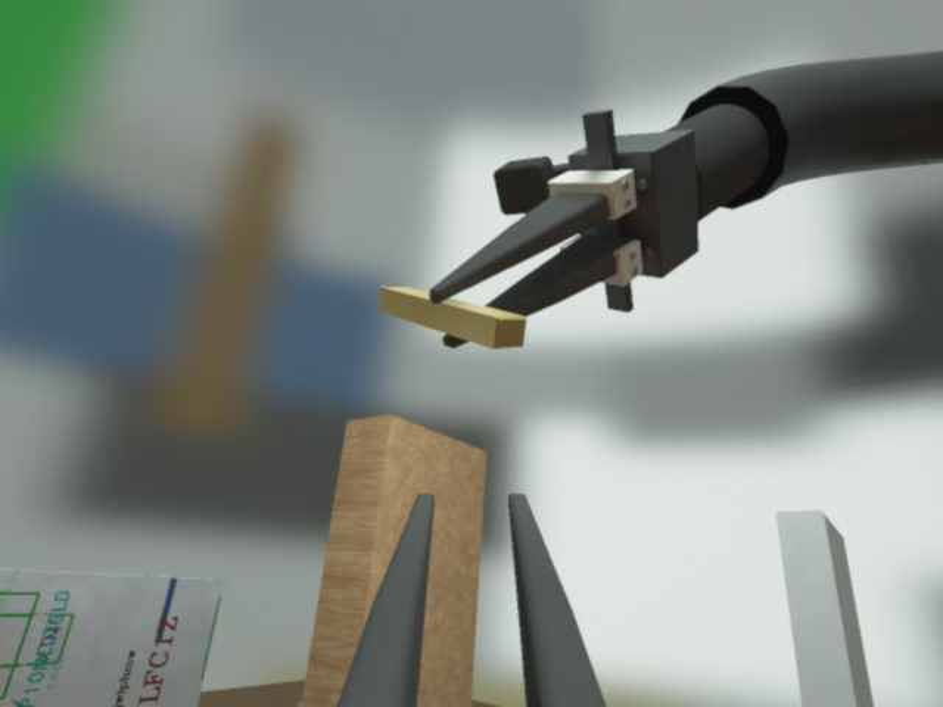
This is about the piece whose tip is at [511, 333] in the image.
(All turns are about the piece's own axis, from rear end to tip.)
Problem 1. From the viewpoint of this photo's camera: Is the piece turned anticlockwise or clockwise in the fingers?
clockwise
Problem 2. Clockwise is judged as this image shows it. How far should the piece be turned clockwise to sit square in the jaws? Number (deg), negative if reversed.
-26.4
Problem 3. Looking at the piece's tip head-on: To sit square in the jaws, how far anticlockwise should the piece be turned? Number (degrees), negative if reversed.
26.4
